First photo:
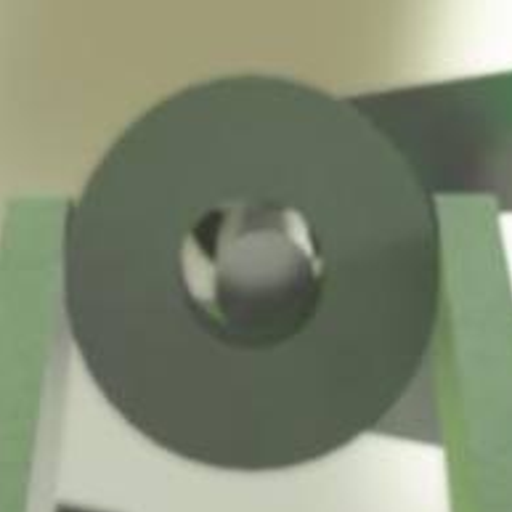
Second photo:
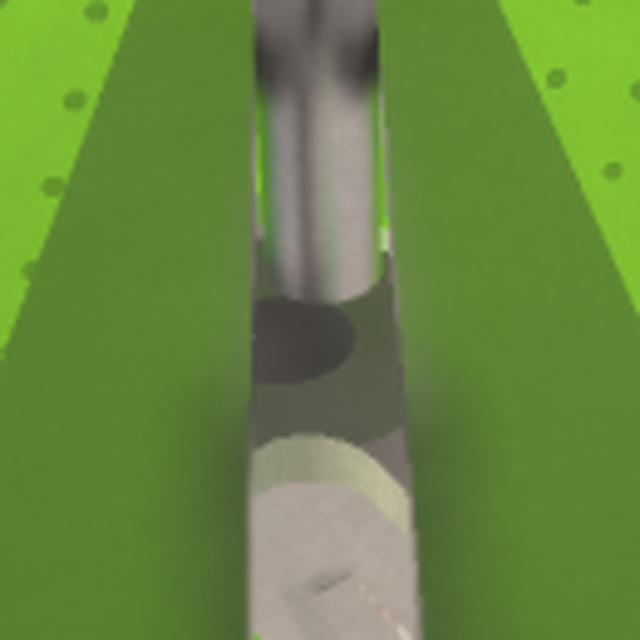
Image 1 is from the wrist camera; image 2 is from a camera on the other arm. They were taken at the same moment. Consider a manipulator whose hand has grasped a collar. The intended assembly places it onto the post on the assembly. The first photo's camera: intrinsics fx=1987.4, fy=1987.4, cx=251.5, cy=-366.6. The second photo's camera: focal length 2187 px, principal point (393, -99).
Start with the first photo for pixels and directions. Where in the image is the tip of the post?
(265, 285)
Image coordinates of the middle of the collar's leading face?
(252, 256)
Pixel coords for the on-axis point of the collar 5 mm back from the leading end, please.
(252, 266)
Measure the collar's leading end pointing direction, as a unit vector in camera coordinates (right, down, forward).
[0.00, 0.17, 0.99]
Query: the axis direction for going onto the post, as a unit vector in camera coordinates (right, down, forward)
[0.00, 0.17, 0.99]
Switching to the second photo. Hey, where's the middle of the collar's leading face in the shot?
(282, 338)
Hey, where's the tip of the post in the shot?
(323, 269)
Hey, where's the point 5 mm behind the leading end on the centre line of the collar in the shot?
(285, 399)
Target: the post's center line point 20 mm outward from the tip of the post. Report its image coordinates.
(331, 511)
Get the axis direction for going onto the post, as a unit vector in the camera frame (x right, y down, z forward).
[-0.01, -0.91, -0.42]
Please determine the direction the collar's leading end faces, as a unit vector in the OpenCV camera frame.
[-0.01, -0.91, -0.42]
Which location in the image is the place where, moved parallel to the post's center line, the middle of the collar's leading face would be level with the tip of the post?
(279, 262)
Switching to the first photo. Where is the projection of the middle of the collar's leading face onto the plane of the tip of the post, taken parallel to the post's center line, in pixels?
(252, 245)
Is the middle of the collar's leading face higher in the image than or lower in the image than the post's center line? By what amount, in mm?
Higher, 2.9 mm
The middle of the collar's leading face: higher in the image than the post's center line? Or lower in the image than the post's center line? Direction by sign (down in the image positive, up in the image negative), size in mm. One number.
-2.9
